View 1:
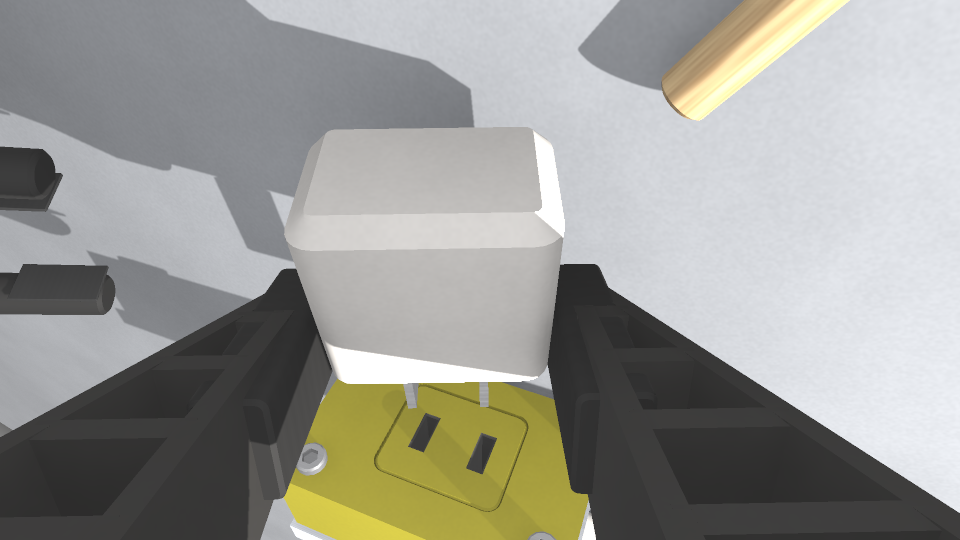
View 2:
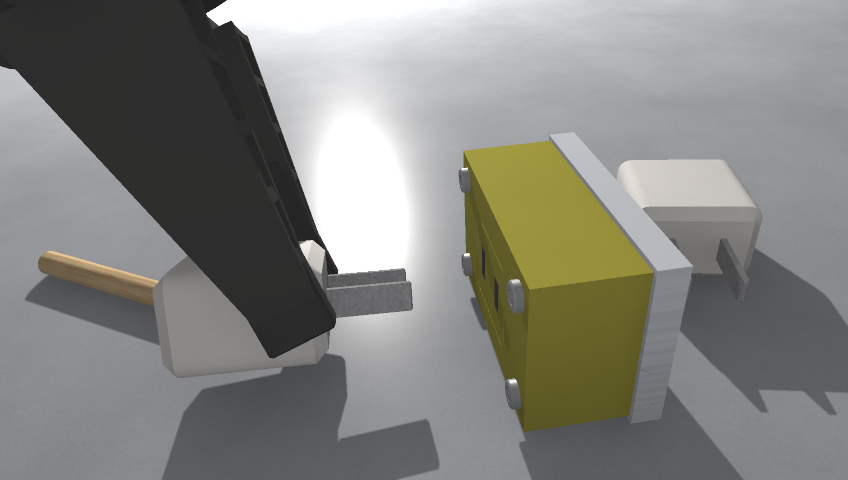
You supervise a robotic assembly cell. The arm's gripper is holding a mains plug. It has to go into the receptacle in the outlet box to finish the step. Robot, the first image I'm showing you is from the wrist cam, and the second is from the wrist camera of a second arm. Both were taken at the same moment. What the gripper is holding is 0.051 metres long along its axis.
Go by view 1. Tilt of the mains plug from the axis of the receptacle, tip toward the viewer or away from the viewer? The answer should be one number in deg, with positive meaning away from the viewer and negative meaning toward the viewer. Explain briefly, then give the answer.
Tip at [448, 393]
50 mm back along its center line: [427, 175]
If it were straight, that would be at [434, 164]
The difference has a component of 10.5 px toward the viewer
At about 4.87 px/mm, that's 10.5 / 4.87 = 2.2 mm
Its rear end leans asin(2.2 / 50) = 3° that way, so its tip points away from the viewer
Final answer: 3

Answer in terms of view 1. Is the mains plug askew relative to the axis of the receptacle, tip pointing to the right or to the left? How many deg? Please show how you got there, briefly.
Tip at [448, 393]
50 mm back along its center line: [427, 175]
If it were straight, that would be at [434, 164]
The difference has a component of 7.8 px to the left
At about 8.3 px/mm, that's 7.8 / 8.3 = 0.9 mm
Its rear end leans asin(0.9 / 50) = 1° that way, so its tip points to the right
Final answer: Right, 1°

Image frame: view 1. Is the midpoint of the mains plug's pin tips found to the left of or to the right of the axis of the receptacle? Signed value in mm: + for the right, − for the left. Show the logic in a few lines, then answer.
Tip at [448, 393], receptacle at [452, 442]
Gap along the axis ≈ 18.7 mm
Pushed straight in, it lands at [452, 444]
Its miss has a component of 0.8 px to the left
Scale that way ≈ 4.92 px/mm
Offset = 0.8 / 4.92 = 0.2 mm
Final answer: -0.2

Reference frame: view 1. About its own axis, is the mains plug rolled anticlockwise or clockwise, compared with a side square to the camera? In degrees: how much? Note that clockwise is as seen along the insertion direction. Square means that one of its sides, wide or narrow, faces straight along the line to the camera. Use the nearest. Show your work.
Across its tip, its midline runs from [409, 393] to [488, 392]
Square to the camera, that would run from [409, 397] to [487, 388]
So it's rolled about 7° clockwise
Final answer: Clockwise, 7°

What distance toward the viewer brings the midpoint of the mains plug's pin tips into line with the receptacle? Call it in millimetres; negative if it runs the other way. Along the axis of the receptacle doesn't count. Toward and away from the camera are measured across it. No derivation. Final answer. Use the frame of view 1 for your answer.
-0.4

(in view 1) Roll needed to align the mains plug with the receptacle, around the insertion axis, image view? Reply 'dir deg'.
cw 22

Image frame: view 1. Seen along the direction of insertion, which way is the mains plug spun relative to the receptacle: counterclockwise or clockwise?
It's spun counterclockwise.

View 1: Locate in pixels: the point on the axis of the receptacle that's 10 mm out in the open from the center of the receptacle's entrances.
[451, 416]

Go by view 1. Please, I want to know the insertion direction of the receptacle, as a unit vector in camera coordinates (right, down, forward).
[-0.01, 0.72, 0.70]

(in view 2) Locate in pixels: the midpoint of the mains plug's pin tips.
[409, 288]

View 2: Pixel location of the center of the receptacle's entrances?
[489, 278]

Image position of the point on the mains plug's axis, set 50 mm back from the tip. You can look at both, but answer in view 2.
[181, 309]

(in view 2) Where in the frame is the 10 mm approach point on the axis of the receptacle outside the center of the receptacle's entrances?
[446, 284]

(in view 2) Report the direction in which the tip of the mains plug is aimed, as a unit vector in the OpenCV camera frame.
[0.99, -0.08, 0.11]

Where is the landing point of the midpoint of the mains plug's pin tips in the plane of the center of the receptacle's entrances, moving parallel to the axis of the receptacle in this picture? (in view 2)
[489, 277]

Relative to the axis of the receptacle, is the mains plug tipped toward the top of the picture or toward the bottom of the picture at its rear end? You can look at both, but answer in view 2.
Up

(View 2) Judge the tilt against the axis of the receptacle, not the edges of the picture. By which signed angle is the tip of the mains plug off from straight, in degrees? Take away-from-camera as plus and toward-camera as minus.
+2°

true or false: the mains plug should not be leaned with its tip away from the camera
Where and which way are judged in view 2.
true
